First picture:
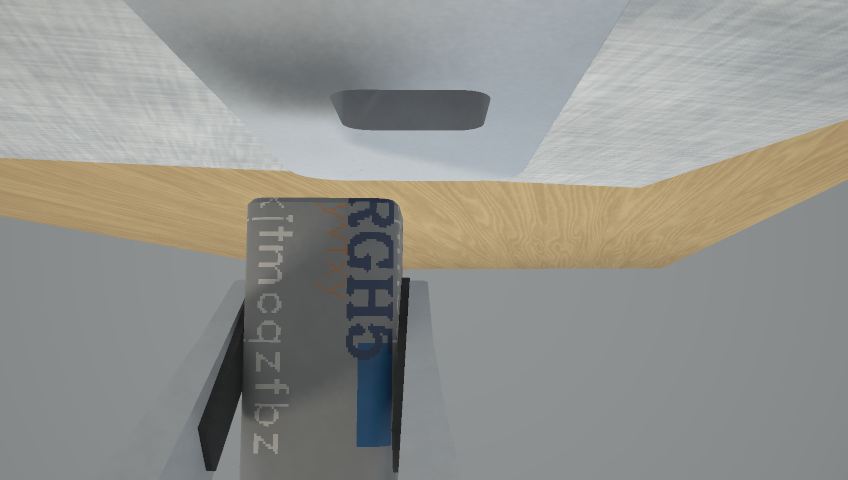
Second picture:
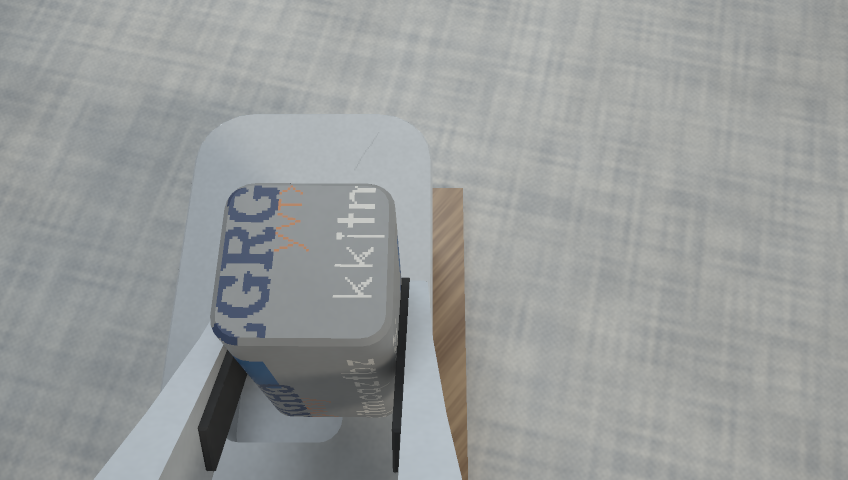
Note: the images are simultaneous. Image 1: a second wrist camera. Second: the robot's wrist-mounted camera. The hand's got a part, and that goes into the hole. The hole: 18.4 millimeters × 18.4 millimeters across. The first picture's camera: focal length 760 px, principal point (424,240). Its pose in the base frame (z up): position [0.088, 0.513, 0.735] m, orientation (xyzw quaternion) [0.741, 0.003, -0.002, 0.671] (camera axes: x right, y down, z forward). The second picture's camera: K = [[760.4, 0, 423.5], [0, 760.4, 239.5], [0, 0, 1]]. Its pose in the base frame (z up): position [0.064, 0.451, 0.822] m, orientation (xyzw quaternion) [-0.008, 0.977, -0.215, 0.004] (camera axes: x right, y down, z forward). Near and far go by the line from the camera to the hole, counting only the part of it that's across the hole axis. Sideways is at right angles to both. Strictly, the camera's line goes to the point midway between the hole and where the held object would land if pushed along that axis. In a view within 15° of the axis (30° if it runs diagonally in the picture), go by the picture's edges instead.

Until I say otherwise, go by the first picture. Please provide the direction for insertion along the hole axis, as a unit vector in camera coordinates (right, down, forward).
[0.01, -1.00, 0.10]

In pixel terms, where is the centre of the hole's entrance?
(411,112)

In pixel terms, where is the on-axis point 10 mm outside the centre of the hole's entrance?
(411,193)

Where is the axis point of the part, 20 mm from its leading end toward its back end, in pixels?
(327,374)

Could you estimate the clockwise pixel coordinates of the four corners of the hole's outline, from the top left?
(325,89), (493,90), (482,130), (345,130)

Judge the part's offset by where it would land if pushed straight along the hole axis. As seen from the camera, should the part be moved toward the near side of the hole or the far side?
near

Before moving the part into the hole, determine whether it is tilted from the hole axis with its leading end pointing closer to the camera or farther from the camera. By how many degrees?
0°

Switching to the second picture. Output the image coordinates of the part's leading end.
(340,354)

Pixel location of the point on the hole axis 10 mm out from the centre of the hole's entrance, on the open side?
(270,361)

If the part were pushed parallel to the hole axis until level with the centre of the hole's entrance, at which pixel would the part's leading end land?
(348,376)

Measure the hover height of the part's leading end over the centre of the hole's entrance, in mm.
11.8

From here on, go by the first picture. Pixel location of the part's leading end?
(330,207)

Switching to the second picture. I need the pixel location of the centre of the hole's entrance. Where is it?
(283,380)

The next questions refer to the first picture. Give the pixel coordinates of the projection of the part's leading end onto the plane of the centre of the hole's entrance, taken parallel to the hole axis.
(332,113)

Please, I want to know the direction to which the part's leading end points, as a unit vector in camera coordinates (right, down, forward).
[0.01, -1.00, 0.10]
